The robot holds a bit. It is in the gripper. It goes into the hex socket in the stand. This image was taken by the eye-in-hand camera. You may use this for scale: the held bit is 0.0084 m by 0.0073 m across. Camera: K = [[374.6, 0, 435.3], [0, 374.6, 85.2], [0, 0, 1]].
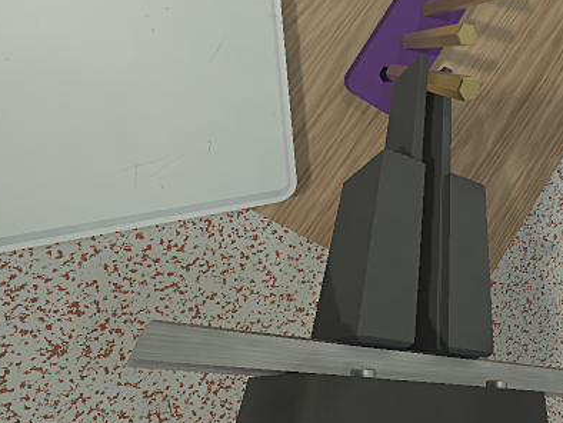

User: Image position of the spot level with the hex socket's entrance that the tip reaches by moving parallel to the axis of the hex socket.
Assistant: [392, 72]
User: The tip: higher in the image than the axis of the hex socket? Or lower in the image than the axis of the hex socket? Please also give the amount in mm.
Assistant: Higher, 2 mm
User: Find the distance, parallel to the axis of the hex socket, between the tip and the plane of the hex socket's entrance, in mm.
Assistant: Hard to tell when looking along the axis: about 0 to 6 mm. A look from the side would settle it.
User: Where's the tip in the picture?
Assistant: [393, 72]
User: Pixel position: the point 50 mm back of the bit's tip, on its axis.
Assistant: [435, 81]
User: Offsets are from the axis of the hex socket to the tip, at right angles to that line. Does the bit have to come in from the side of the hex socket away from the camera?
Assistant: Yes
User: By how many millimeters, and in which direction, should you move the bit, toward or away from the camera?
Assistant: 2 mm toward the camera
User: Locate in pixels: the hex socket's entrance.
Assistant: [387, 74]
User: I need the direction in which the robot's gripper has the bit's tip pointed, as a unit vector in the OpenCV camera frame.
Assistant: [-0.41, -0.10, 0.91]
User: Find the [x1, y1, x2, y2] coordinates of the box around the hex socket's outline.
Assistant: [379, 66, 395, 82]
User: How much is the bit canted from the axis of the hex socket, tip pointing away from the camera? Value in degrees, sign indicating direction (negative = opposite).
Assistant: -3
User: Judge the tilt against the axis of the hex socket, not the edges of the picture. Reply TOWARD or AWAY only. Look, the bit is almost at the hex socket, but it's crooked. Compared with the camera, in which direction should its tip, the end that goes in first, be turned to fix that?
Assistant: AWAY
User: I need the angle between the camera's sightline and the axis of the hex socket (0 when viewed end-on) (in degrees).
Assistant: 15°
